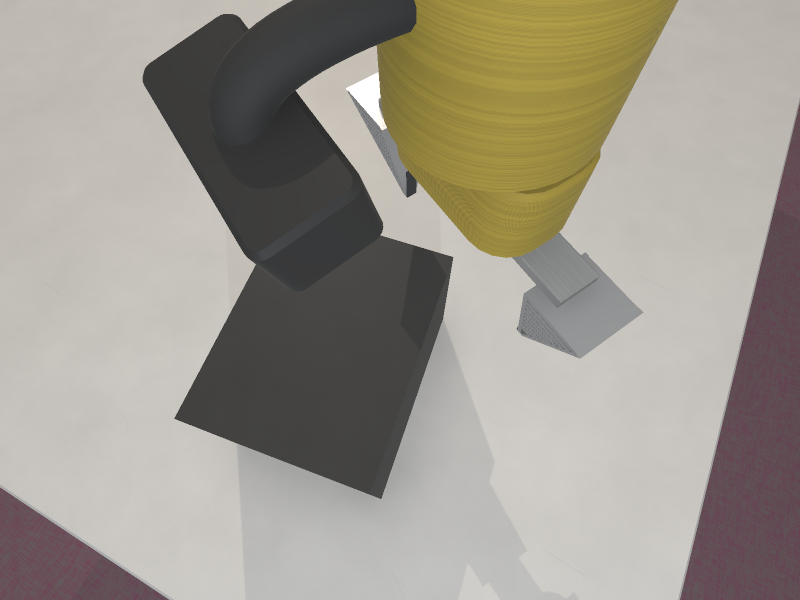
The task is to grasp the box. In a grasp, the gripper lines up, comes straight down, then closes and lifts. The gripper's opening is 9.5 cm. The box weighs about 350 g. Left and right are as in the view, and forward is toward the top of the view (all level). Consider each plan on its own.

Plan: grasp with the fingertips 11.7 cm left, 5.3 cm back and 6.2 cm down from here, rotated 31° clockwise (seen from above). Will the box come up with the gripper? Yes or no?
No

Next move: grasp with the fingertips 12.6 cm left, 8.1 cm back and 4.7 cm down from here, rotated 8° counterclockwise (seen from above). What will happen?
It slips out as the fingers close.

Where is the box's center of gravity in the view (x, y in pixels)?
(335, 358)

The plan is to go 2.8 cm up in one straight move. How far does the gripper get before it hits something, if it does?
All the way

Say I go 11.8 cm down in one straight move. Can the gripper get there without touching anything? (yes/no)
no

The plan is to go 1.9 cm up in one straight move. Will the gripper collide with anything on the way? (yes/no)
no
